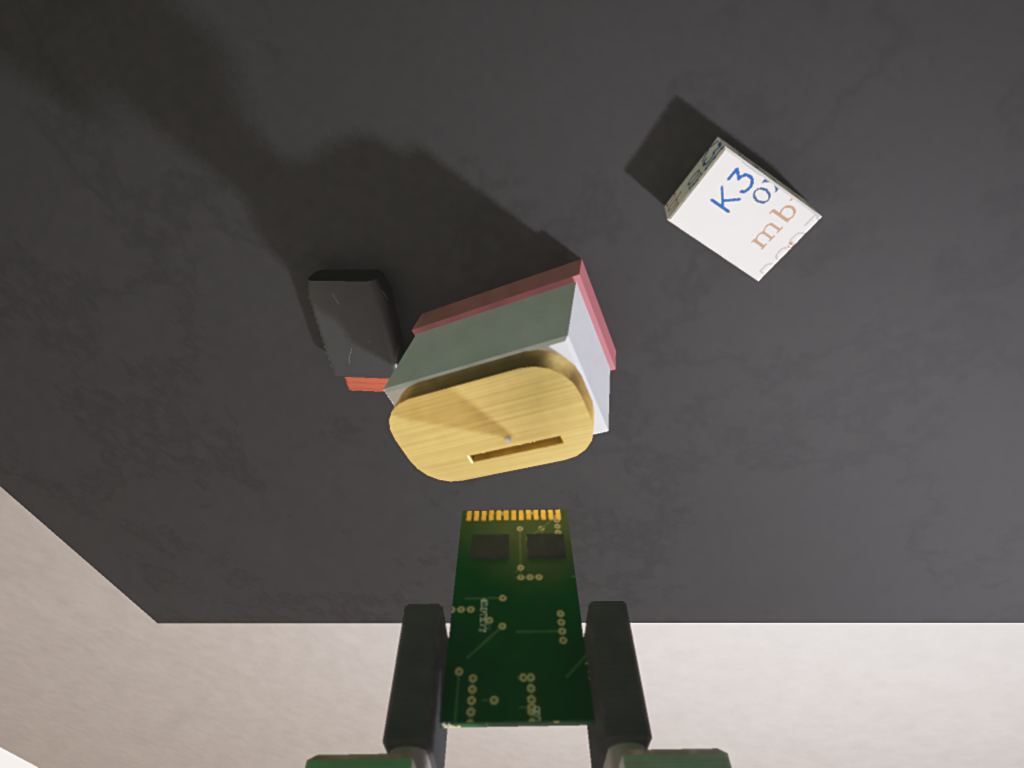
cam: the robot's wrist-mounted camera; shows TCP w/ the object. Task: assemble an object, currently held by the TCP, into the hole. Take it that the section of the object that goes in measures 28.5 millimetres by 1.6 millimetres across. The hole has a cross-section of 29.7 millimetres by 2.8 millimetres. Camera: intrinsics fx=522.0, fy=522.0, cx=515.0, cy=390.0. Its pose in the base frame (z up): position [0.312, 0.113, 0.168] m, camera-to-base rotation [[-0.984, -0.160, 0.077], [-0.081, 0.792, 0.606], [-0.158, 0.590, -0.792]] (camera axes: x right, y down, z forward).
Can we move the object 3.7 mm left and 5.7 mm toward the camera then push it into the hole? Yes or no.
No. Tilt the object's rear end 9° left and 8° away from the camera, pivoting on its leading end. Roll it 23° counterclockwise, as seen from its rear end. Then make that move, and push it straight in.

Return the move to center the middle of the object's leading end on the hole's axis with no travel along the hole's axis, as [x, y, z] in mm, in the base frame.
[3.3, -5.9, 0.0]

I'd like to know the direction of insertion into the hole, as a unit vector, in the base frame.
[0.00, 0.00, -1.00]

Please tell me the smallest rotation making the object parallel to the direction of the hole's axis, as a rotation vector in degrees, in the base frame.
[-7, 9, 0]

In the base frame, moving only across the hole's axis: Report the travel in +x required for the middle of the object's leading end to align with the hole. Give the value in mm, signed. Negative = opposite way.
+3.3

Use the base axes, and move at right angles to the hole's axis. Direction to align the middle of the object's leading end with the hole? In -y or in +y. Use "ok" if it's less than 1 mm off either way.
-y
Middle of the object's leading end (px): (514, 511)
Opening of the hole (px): (514, 450)
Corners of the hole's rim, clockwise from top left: (468, 456), (559, 436), (563, 443), (472, 462)
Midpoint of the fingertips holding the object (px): (516, 634)
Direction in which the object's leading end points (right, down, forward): [-0.01, -0.51, 0.86]
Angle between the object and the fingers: 7°
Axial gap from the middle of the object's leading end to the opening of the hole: 17.6 mm
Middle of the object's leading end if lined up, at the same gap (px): (504, 494)
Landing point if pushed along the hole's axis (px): (523, 466)
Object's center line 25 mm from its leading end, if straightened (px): (497, 593)
